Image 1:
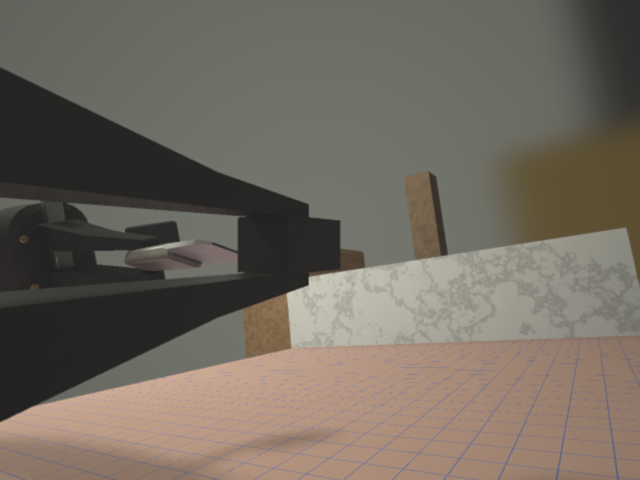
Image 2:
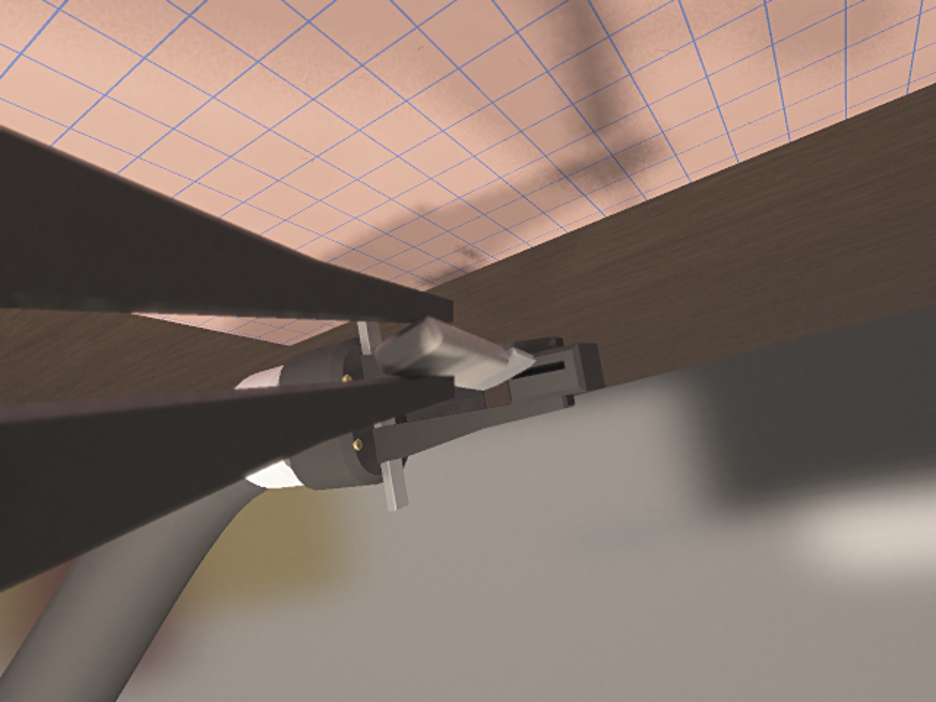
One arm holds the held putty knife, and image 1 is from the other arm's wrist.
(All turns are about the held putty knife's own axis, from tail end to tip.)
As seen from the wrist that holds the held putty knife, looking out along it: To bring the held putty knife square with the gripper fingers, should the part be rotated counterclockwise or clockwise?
Clockwise

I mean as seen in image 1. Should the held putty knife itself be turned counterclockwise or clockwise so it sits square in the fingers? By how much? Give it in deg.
Counterclockwise, 29°

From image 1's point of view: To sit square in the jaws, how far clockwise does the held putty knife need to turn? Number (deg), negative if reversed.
-29
